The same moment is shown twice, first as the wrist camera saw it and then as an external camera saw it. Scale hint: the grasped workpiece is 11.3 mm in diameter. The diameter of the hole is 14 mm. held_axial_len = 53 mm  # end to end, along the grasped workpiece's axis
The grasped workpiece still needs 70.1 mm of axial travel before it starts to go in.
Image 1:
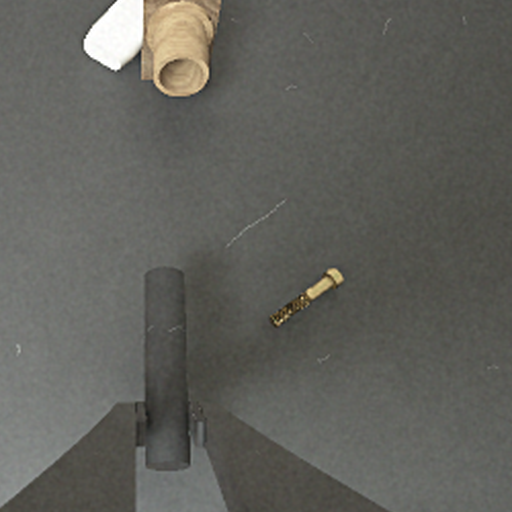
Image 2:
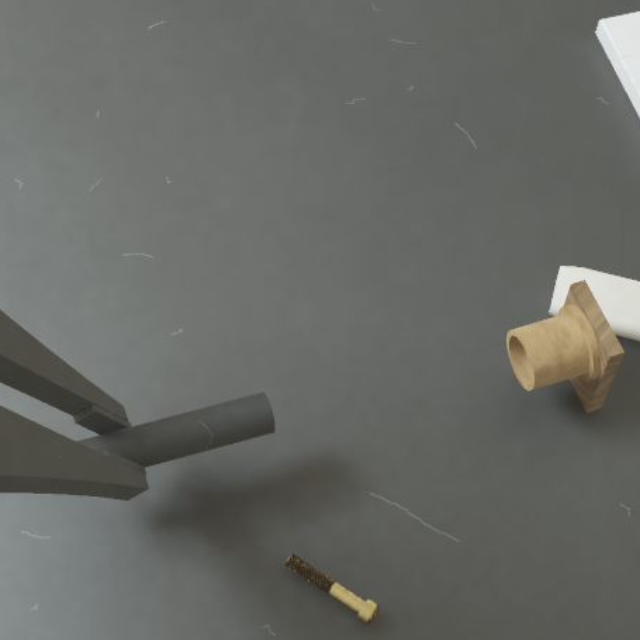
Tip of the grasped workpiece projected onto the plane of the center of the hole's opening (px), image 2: (510, 339)
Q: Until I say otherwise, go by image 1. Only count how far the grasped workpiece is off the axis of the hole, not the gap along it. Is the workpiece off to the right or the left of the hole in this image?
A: The left
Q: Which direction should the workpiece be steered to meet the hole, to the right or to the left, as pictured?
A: It should be steered to the right.
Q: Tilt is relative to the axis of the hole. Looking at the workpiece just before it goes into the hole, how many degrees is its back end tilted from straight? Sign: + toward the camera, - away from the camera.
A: +3°
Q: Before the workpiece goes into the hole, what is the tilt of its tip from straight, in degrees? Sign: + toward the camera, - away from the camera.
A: -3°
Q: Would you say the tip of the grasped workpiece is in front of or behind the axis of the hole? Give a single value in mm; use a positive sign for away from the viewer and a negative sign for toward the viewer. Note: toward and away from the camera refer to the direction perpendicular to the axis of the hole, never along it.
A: -1
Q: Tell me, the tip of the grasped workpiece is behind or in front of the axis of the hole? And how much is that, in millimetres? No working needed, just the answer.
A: 1 mm in front
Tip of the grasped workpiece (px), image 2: (268, 412)
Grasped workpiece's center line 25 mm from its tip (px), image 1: (166, 360)
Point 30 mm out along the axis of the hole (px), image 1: (183, 156)
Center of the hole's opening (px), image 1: (181, 76)
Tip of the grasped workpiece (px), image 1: (164, 277)
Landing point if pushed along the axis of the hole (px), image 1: (160, 75)
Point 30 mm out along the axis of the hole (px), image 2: (417, 391)
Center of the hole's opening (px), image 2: (520, 360)
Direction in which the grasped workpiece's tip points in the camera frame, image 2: [0.96, -0.23, 0.19]
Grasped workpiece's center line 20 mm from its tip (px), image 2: (197, 431)
